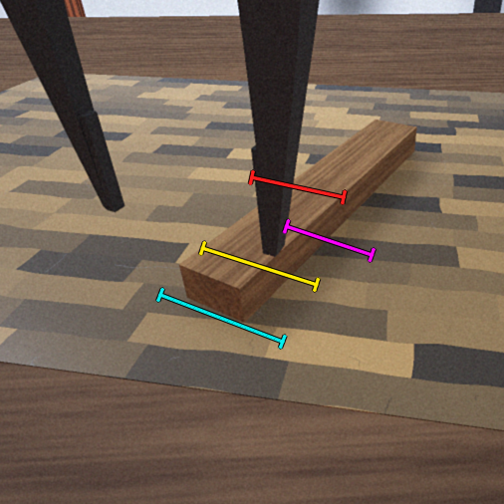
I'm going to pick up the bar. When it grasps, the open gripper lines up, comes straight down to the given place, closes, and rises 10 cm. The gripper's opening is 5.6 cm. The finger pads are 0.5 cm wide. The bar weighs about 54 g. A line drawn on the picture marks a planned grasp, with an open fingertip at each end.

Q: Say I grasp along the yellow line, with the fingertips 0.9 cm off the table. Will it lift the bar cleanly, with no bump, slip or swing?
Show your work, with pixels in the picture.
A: Open fingertips: (202, 248) and (316, 284)
Way in: clear.
The fingers overlap it by 0.8 cm from their tips.
Width at the pads: 2.8 cm
Once gripped, the pads press on it head-on.
Weight: about 54 g
Center of mass: (328, 192), 6.8 cm horizontally from the middle of where it's gripped
The pads can hold that.
Answer: Yes
